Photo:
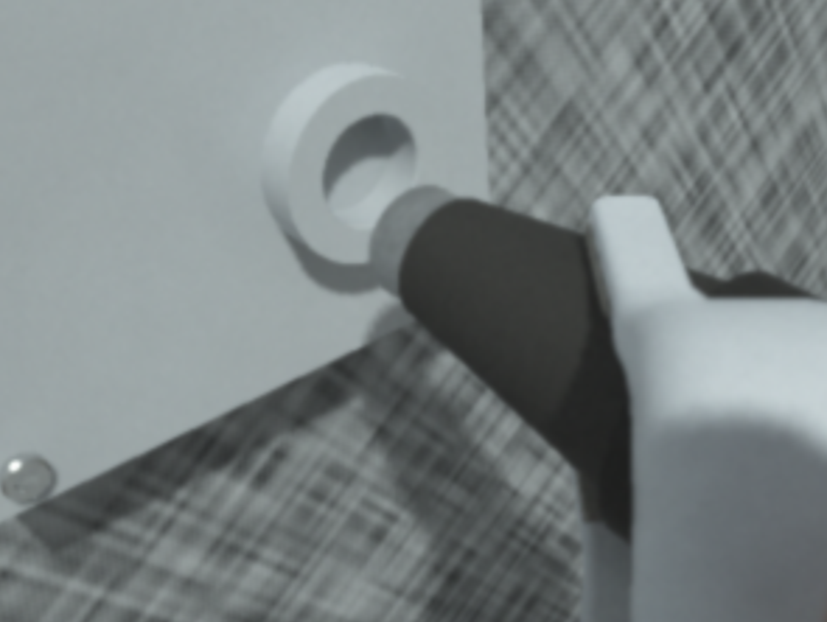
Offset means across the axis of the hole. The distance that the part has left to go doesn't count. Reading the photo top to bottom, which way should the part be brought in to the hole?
Toward the top
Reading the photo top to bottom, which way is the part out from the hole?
Toward the bottom
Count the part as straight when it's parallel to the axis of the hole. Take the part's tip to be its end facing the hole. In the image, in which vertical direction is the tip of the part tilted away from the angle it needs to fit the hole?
Up
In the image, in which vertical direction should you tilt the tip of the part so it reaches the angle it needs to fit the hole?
Down
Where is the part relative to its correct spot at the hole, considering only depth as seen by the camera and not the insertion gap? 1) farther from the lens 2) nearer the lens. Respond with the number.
2
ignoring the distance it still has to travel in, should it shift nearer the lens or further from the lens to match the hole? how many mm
further from the lens, 1.4 mm
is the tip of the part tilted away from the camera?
no
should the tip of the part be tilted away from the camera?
yes
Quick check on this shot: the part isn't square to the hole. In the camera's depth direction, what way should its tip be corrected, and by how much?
Away from the camera, 5°
